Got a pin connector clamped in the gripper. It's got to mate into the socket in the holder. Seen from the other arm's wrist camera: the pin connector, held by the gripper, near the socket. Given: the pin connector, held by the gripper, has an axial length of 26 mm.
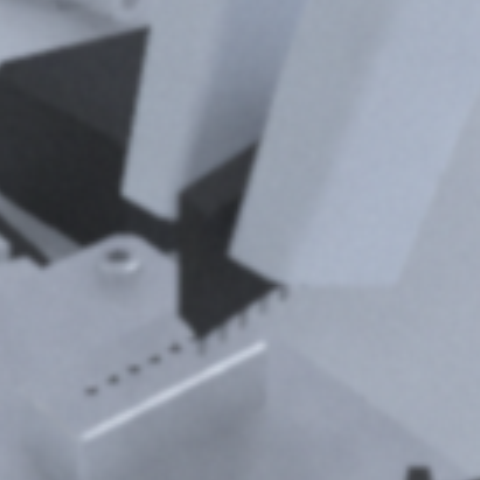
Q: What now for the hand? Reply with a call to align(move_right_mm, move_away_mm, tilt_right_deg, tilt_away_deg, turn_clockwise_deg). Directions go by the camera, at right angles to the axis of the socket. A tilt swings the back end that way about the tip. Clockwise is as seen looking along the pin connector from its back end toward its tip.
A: align(-10.7, -2.5, -1, 21, 0)
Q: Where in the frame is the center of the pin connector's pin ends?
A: (253, 317)
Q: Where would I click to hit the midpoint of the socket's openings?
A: (144, 362)
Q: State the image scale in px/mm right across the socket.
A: 10.2
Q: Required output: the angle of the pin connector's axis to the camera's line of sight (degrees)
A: 32 deg
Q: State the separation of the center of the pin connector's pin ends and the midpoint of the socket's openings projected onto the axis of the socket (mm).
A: 3.3 mm
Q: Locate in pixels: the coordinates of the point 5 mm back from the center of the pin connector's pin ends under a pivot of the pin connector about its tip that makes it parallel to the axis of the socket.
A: (253, 275)
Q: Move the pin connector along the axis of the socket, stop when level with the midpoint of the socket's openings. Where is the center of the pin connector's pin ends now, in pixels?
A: (253, 344)
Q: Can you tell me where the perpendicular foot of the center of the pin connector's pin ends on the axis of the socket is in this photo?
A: (142, 335)
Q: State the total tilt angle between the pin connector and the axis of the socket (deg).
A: 22 deg
